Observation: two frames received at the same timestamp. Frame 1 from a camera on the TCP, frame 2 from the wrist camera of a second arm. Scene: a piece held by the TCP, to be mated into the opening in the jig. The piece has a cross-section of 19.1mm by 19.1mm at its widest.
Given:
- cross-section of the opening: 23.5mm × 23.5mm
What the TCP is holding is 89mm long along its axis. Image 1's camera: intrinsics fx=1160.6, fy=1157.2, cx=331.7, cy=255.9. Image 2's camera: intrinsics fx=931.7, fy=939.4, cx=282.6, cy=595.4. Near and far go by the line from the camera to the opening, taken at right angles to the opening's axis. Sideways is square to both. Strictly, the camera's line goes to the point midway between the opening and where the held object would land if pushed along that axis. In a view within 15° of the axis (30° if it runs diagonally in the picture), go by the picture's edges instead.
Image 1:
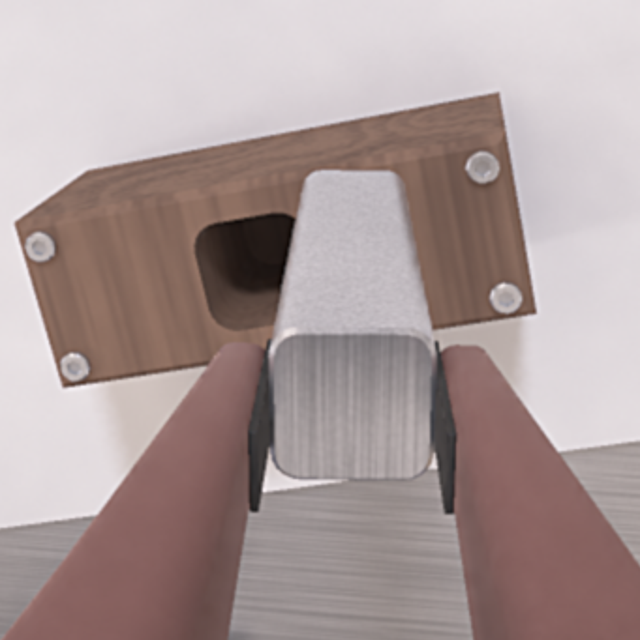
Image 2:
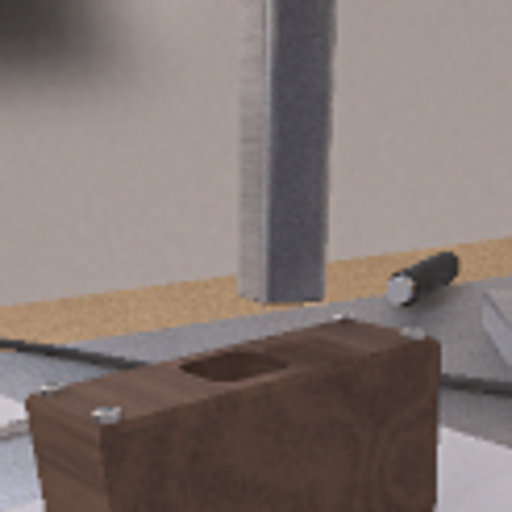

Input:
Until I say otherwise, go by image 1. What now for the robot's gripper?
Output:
Swing the piece's rear end 4 degrees left and 3 degrees away from the camera, pivoting on its leading end. Roll it 12 degrees counterclockwise, as seen from its rear end. Shift the piece 12.7 mm left and 22.0 mm away from the camera. Then guide it straight in.
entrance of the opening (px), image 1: (256, 272)
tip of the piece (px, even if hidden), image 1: (353, 219)
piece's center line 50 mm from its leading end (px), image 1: (353, 302)
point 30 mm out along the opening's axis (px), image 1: (227, 324)
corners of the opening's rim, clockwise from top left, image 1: (187, 227), (300, 207), (325, 317), (214, 335)
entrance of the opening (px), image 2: (234, 365)
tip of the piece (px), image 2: (281, 298)
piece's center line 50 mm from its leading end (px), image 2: (286, 81)
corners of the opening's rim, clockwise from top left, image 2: (169, 366), (245, 348), (300, 364), (222, 385)
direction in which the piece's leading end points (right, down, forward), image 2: [-0.02, 0.90, 0.44]
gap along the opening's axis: 11.0 mm
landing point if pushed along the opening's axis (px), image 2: (283, 340)
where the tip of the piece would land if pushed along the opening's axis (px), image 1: (358, 205)
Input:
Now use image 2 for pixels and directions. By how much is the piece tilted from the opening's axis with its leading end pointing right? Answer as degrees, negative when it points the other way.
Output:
-4
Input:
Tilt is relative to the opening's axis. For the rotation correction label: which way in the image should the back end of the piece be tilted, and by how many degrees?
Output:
Left, 4°
